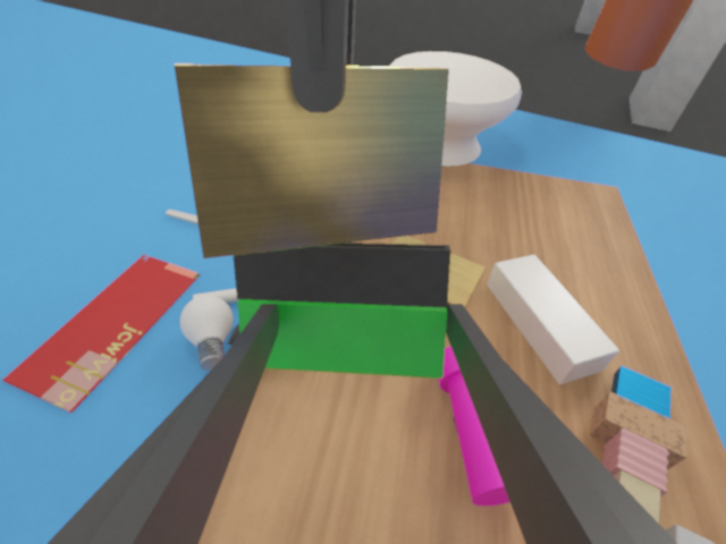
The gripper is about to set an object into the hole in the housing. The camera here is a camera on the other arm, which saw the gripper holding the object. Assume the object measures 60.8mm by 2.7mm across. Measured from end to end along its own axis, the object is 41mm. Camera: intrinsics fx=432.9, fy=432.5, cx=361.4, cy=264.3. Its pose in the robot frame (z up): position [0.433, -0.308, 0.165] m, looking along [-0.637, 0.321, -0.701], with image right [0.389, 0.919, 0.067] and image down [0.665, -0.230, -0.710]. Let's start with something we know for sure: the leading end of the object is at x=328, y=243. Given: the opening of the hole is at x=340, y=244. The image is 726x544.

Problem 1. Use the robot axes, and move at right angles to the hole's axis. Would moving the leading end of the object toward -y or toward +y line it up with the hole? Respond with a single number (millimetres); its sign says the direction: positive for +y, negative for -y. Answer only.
8.0
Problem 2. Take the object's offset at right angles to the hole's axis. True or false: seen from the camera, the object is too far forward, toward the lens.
True
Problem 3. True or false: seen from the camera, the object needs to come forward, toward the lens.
False
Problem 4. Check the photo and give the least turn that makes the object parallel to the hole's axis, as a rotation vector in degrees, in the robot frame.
[-2, -6, 0]
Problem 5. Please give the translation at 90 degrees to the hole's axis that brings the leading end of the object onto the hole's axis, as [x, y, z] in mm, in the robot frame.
[-12.2, 8.0, -7.3]
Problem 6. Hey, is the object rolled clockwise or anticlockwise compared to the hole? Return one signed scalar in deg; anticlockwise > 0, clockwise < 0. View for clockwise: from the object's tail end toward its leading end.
25
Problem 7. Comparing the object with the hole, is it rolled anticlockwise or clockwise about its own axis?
Anticlockwise
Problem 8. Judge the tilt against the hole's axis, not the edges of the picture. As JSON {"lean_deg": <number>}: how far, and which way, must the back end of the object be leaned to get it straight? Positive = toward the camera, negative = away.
{"lean_deg": -6}
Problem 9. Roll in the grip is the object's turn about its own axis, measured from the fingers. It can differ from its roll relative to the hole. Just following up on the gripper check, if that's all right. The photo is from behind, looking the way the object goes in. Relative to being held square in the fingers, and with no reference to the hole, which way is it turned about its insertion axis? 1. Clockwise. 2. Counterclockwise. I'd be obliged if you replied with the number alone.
2
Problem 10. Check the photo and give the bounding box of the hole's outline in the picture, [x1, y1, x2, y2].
[237, 240, 445, 248]
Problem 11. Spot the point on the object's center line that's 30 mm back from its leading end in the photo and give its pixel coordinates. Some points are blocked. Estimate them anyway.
x=324, y=120
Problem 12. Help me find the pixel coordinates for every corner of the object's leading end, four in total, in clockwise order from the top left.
x=203, y=255, x=432, y=229, x=436, y=232, x=203, y=259
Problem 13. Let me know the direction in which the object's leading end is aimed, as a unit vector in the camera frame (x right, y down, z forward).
[0.00, 0.92, 0.39]
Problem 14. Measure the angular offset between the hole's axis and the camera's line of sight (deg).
76°
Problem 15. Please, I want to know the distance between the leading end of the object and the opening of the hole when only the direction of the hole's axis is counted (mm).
4.6 mm
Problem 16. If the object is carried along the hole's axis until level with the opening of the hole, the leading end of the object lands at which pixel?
x=328, y=260
